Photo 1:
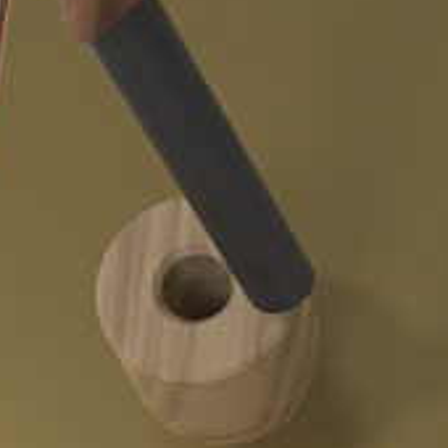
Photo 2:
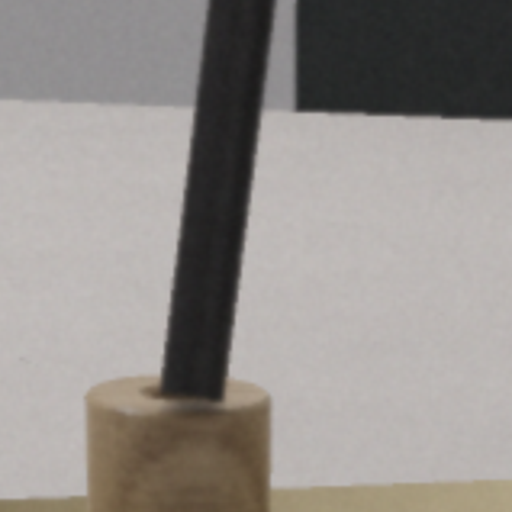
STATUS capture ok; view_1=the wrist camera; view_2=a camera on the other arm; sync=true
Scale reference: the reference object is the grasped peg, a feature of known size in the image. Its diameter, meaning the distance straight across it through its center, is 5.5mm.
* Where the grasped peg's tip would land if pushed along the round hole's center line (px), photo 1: [282, 288]
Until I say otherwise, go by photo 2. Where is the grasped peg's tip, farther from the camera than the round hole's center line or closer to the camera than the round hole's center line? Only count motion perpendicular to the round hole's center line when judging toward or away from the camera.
Closer
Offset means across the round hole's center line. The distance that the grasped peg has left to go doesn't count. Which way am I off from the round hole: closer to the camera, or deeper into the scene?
Closer to the camera.
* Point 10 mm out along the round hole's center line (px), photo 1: [172, 229]
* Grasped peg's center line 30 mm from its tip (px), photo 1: [129, 30]
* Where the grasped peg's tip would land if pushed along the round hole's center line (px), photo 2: [191, 408]
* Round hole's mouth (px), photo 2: [178, 392]
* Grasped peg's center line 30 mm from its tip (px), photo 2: [240, 19]
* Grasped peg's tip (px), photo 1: [280, 283]
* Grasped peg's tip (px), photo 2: [191, 397]
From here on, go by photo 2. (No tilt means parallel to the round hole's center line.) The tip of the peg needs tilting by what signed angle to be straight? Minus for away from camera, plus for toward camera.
-14°
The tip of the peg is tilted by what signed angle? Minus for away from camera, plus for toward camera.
+14°
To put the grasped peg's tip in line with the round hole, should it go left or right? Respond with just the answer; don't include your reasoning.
Left
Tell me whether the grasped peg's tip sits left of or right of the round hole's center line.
Right
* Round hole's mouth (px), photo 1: [195, 284]
